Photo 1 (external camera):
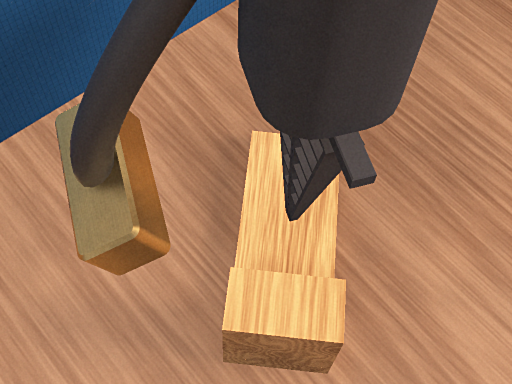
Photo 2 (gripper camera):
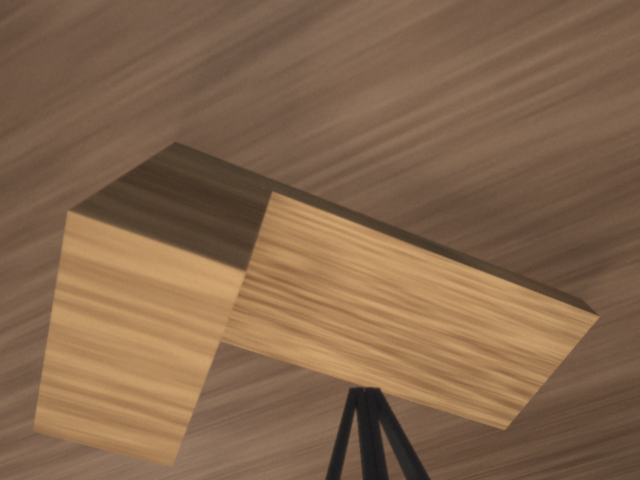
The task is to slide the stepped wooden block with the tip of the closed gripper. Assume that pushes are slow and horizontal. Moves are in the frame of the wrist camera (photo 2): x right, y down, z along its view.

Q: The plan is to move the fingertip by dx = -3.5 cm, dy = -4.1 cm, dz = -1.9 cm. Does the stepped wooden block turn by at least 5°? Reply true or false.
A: true

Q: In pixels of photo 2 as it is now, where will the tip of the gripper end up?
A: (180, 207)
